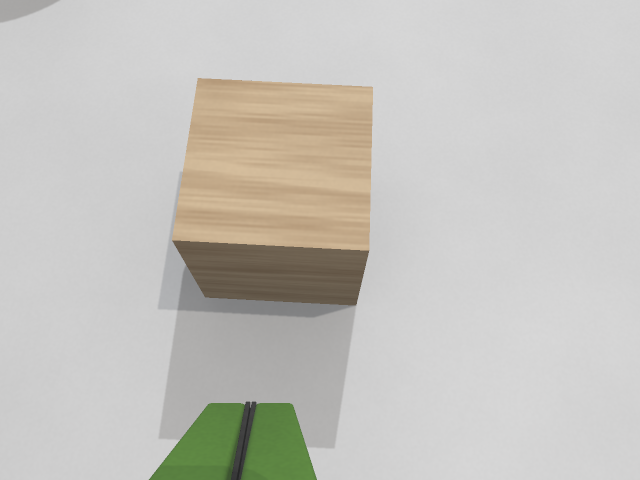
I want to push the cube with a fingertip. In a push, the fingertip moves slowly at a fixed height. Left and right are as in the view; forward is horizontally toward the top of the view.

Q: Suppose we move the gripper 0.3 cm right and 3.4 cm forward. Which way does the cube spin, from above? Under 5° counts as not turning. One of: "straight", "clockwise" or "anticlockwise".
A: straight

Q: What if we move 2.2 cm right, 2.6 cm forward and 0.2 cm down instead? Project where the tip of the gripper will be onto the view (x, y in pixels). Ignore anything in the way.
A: [379, 267]
